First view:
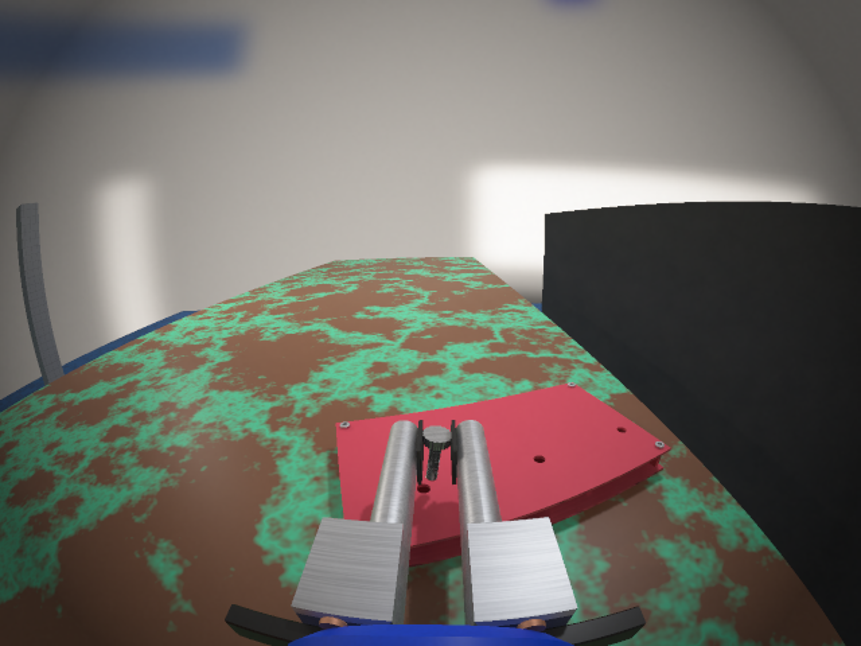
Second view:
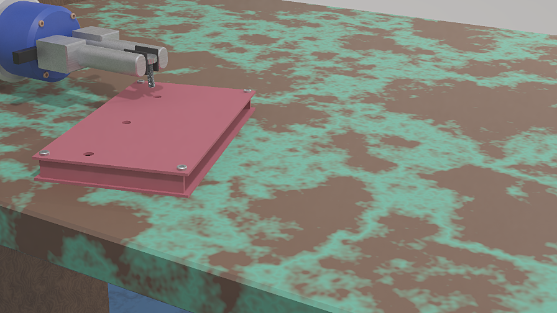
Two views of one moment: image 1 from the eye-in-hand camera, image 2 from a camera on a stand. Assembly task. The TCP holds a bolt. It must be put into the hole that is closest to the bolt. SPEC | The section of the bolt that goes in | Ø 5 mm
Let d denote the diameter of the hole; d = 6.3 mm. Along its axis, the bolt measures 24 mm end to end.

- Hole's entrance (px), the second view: (157, 96)
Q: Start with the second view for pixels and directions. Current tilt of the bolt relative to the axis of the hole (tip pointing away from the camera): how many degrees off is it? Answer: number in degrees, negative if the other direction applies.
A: +5
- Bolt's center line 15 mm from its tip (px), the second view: (149, 67)
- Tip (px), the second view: (151, 86)
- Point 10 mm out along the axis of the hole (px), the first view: (423, 472)
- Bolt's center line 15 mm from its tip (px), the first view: (435, 451)
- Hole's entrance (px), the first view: (423, 488)
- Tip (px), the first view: (431, 477)
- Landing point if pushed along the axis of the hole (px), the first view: (431, 491)
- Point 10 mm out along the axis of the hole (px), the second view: (156, 84)
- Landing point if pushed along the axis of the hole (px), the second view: (152, 97)
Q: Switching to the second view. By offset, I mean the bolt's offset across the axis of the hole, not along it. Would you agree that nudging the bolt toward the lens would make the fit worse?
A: Yes
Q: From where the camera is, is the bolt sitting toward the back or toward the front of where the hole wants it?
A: front
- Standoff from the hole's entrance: 8.6 mm
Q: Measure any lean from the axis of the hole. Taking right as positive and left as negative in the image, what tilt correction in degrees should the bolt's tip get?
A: -4°
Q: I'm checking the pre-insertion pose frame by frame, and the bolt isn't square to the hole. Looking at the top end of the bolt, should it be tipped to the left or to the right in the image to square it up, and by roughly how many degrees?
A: To the right, about 4°
